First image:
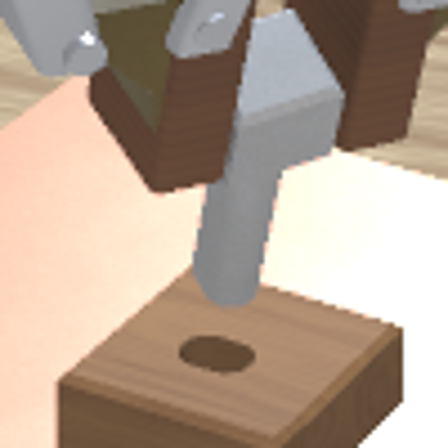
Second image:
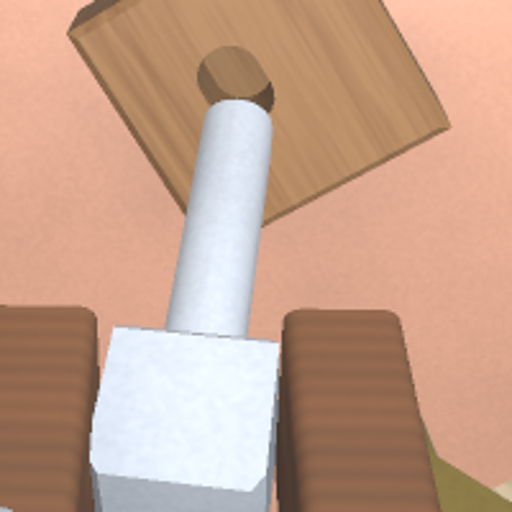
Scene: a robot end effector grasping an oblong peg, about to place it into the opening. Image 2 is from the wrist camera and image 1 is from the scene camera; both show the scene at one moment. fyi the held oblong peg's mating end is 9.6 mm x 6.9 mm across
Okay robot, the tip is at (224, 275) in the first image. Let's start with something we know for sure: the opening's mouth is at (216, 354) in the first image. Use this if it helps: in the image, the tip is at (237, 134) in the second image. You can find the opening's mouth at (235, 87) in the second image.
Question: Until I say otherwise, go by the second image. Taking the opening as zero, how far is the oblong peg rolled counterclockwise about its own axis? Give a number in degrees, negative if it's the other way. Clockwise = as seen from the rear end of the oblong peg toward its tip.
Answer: -31.7
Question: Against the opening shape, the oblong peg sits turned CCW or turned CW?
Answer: CW
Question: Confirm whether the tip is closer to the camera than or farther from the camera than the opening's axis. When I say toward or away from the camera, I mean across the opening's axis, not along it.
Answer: farther
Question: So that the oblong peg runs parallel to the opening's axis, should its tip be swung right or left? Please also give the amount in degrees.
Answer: left, 4.9 degrees
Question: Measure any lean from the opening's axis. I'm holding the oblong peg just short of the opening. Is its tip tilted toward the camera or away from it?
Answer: Toward the camera.
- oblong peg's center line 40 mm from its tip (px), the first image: (263, 80)
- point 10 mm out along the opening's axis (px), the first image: (217, 285)
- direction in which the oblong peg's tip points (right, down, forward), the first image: [-0.25, 0.63, 0.73]
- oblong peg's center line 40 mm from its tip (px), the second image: (182, 483)
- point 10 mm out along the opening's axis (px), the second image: (234, 115)
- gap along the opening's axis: 12 mm
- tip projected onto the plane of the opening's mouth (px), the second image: (239, 98)
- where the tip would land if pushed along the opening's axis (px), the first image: (224, 358)
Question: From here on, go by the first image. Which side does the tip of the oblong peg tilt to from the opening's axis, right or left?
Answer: left
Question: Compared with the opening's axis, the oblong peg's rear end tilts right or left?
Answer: right
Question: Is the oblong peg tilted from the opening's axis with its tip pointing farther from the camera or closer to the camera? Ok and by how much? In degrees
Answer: farther, 24.1 degrees
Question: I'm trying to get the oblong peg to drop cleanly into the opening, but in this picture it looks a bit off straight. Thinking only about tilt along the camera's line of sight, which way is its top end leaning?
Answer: Toward the camera
